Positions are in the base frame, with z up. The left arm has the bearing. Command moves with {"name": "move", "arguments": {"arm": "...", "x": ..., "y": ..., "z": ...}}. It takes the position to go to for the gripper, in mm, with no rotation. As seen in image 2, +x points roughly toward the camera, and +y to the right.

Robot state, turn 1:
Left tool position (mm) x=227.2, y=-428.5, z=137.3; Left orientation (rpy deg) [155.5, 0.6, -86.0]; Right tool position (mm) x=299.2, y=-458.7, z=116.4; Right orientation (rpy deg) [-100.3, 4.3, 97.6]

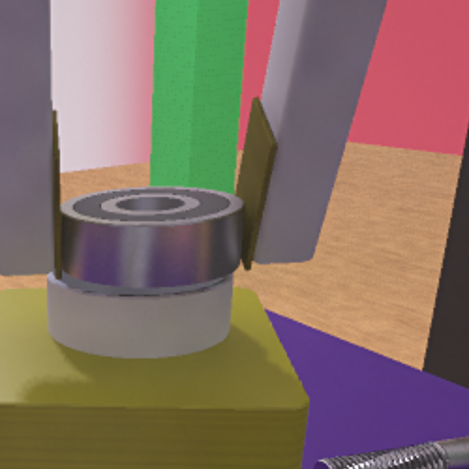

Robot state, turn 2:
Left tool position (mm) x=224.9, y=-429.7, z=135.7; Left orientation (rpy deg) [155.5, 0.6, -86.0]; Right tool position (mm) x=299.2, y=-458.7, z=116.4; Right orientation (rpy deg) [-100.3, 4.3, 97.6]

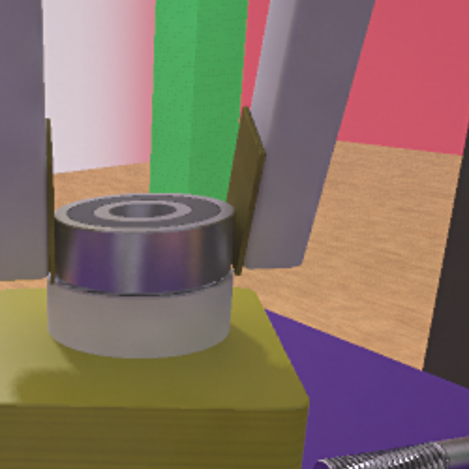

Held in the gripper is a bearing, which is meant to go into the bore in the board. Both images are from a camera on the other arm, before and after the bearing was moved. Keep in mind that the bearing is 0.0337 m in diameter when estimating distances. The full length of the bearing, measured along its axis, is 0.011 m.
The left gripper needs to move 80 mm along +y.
{"name": "move", "arguments": {"arm": "left", "x": 224.9, "y": -349.7, "z": 135.7}}
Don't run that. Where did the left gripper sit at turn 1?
x=227.2, y=-428.5, z=137.3
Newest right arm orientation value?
[-100.3, 4.3, 97.6]
